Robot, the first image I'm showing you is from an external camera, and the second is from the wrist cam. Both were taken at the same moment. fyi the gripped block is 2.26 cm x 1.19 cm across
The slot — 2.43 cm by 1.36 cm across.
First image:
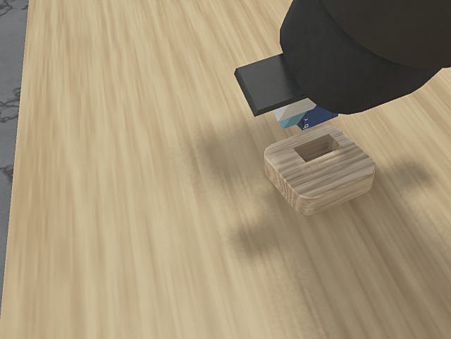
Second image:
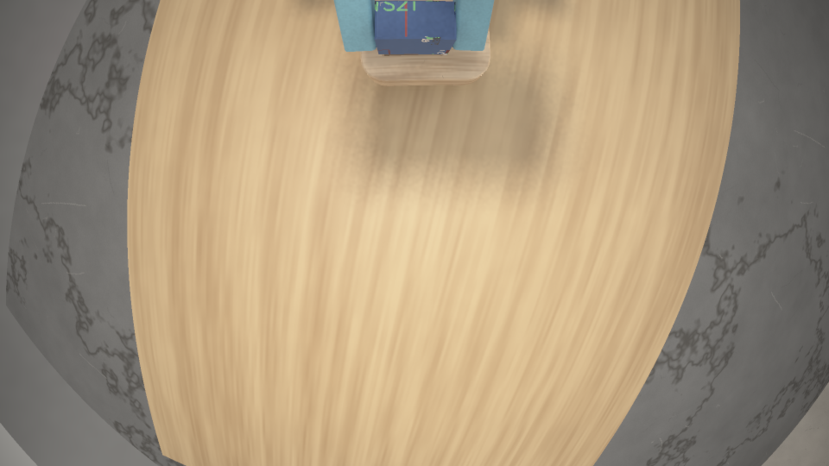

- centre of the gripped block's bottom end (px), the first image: (314,118)
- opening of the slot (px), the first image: (317,147)
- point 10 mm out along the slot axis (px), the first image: (318,134)
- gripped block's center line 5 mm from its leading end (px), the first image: (314,111)
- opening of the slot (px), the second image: (413,38)
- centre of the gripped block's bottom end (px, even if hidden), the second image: (412,37)
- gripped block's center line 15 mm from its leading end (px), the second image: (414,24)
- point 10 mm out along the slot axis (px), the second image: (413,30)
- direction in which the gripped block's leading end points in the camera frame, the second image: [-0.04, -0.27, 0.96]
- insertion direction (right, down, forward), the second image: [0.00, -0.24, 0.97]
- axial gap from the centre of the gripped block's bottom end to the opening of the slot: 17 mm
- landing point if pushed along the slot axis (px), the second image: (413,50)
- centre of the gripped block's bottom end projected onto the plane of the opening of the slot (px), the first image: (313,142)
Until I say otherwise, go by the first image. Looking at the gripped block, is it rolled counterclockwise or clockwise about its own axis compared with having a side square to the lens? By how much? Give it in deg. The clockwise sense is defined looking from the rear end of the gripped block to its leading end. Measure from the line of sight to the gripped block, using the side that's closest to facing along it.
31.8° counterclockwise
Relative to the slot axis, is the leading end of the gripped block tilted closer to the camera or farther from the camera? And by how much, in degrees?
0.1° closer
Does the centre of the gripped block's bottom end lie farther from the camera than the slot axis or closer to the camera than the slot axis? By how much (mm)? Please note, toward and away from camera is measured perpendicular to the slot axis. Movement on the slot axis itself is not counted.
4 mm farther
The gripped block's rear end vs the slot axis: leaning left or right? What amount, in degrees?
3.0° left
